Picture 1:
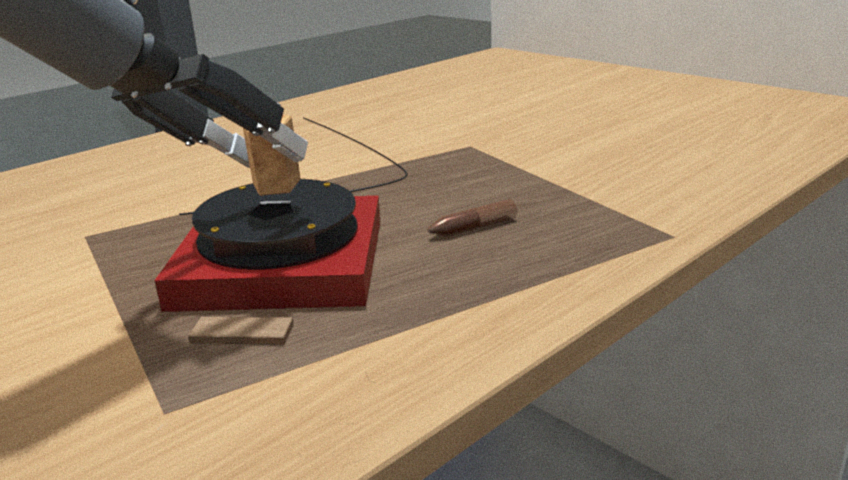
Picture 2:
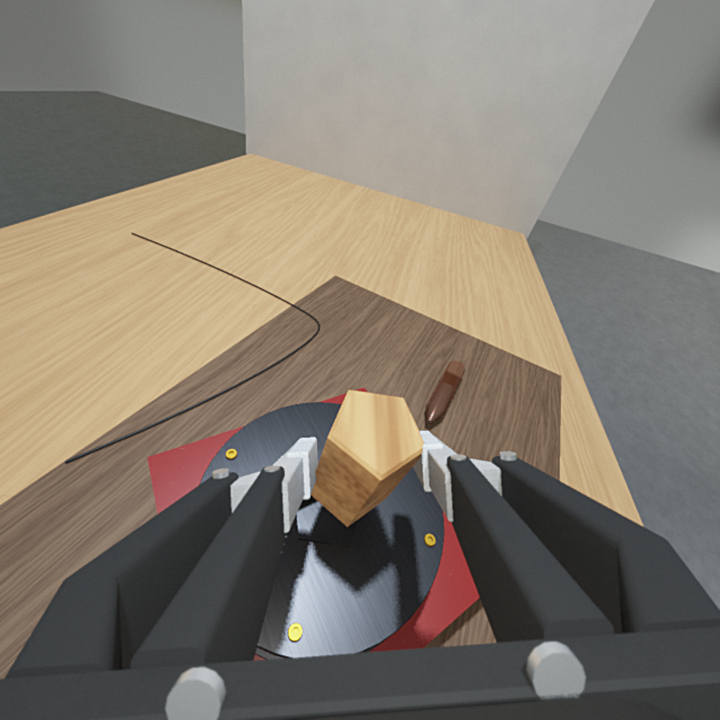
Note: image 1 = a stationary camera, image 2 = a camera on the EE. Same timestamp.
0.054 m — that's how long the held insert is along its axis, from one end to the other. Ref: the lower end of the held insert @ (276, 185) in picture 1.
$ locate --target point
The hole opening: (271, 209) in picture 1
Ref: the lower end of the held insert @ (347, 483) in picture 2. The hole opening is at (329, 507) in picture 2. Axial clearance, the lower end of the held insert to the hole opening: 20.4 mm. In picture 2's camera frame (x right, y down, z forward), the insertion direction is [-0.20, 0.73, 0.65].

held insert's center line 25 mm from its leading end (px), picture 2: (360, 461)
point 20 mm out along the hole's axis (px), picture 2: (334, 488)
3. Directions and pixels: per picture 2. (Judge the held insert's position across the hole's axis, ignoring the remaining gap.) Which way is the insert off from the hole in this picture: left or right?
right
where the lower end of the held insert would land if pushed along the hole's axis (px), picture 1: (279, 209)
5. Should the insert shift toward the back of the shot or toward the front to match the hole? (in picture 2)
Toward the front
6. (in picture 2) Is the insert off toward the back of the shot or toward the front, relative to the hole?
Toward the back
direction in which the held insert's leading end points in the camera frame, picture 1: [0.05, 0.85, 0.52]
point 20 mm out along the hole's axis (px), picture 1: (267, 185)
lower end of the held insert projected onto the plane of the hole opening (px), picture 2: (341, 502)
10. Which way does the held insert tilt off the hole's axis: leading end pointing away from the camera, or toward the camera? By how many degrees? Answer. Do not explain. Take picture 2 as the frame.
4 deg away
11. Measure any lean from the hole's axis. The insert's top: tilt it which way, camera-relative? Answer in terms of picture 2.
Away from the camera.
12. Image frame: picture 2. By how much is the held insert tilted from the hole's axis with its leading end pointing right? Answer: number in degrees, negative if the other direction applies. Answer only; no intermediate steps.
-4
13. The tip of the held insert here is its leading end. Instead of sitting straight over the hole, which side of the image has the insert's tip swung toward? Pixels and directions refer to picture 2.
Left
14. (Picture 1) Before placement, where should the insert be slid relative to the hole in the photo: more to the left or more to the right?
It should be slid more to the left.
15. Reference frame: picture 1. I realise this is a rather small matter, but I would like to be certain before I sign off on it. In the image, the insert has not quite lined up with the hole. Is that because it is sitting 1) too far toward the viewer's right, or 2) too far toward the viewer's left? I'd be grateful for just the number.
1
